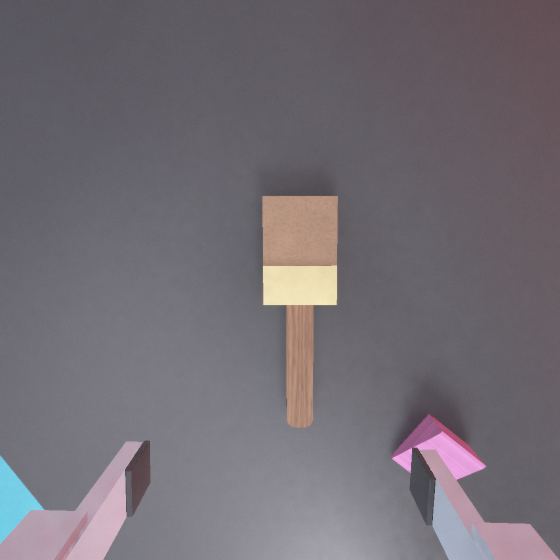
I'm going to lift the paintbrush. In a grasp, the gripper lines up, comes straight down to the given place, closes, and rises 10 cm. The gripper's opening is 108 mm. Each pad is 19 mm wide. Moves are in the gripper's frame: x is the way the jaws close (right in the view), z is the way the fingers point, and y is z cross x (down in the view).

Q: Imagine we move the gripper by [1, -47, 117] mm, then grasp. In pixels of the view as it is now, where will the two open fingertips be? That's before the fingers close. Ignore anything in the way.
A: [206, 300] and [365, 304]

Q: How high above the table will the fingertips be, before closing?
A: 6 mm

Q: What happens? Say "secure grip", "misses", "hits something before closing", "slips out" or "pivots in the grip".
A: secure grip
